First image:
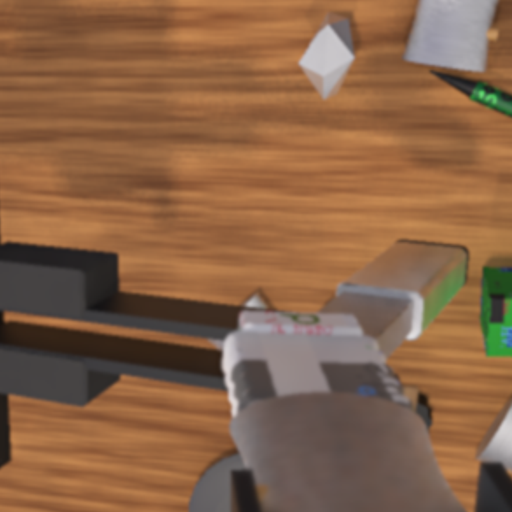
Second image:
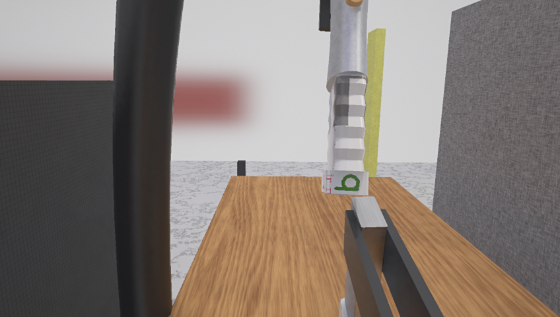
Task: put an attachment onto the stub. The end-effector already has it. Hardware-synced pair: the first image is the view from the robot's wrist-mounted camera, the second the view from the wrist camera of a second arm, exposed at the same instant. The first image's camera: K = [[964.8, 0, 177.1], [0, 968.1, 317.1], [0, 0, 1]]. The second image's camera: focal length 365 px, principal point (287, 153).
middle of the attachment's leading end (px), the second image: (342, 193)
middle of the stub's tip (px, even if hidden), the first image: (308, 375)

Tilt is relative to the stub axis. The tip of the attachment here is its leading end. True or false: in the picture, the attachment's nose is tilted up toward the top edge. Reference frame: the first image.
True
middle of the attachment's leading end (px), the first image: (294, 342)
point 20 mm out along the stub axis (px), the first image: (278, 402)

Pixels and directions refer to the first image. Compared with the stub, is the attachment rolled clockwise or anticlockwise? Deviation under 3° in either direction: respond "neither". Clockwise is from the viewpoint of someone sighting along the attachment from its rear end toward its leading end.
clockwise

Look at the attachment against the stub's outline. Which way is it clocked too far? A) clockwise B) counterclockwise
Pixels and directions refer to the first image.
A
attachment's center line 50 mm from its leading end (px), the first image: (335, 446)
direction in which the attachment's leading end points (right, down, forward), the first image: [-0.04, -0.36, 0.93]
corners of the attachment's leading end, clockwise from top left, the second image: (321, 191), (356, 193), (368, 196), (325, 194)

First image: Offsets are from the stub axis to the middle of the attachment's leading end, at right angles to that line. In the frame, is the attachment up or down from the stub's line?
It's up from the line in the frame.

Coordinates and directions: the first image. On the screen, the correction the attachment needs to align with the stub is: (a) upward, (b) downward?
(b) downward
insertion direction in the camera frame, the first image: [0.45, -0.26, 0.85]
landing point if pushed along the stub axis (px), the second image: (341, 212)
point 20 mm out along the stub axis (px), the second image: (372, 166)
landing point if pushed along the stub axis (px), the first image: (307, 332)
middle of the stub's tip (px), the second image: (368, 210)

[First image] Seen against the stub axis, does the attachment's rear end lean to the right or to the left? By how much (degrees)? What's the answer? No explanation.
right, 28.9°

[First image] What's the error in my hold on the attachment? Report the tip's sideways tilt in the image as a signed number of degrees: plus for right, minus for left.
-28.9°
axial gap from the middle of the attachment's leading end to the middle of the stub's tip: 9 mm
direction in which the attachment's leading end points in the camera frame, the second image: [-0.04, 1.00, -0.07]
